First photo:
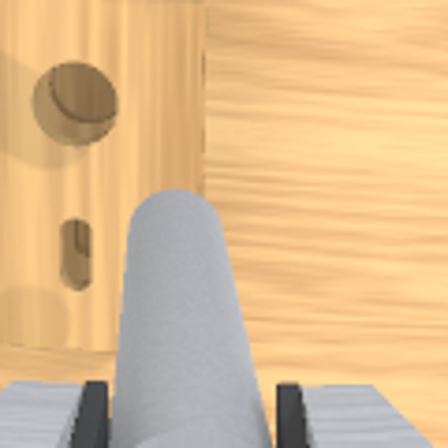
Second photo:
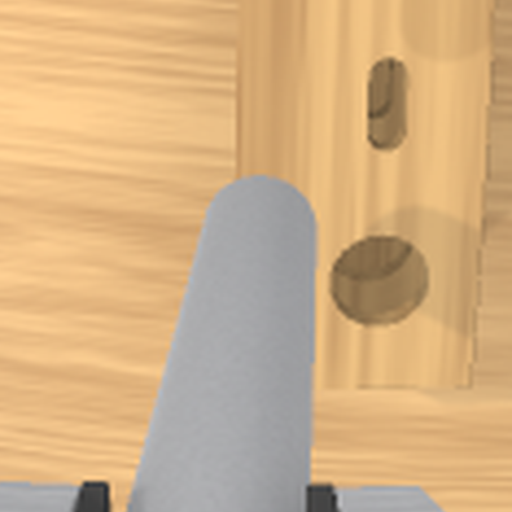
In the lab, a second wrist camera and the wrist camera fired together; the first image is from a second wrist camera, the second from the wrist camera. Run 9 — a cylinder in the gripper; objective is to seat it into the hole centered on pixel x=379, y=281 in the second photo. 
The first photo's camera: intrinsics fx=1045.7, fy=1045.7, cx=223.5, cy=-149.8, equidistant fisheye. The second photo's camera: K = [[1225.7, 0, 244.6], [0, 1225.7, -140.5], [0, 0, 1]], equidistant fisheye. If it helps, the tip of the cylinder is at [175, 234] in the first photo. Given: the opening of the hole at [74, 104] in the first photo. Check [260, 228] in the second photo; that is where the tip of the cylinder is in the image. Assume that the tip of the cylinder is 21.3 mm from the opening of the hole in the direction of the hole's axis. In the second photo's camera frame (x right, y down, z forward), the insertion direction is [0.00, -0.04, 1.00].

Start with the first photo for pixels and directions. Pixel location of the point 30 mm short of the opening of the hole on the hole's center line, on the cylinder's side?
[46, 143]
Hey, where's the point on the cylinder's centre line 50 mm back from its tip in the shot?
[183, 355]
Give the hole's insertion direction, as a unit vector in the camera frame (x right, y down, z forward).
[0.00, 0.04, 1.00]
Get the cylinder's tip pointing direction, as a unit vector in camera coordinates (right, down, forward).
[-0.06, 0.08, 0.99]
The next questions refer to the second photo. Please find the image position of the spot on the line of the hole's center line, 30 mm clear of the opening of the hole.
[403, 365]
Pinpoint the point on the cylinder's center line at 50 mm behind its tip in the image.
[233, 416]
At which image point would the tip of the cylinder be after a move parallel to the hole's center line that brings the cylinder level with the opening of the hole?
[258, 180]
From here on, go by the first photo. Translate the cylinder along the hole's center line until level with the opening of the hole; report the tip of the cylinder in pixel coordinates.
[180, 196]
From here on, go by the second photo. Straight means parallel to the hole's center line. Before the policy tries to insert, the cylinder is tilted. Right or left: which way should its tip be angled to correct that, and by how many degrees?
Left, 4 degrees
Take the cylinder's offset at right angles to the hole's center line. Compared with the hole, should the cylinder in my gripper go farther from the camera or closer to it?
It should go farther from the camera.
